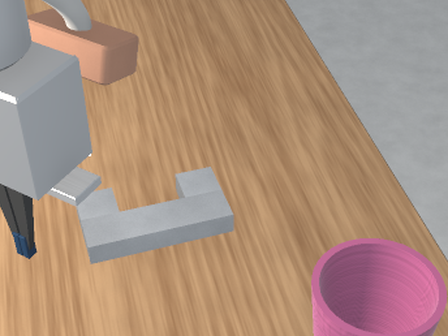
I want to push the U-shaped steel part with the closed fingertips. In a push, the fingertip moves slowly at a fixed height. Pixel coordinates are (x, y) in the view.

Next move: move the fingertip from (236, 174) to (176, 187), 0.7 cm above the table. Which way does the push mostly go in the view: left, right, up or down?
left

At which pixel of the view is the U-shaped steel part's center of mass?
(154, 217)

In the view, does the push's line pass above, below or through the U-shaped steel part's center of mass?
Above it

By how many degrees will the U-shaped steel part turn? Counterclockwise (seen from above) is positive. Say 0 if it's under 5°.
17
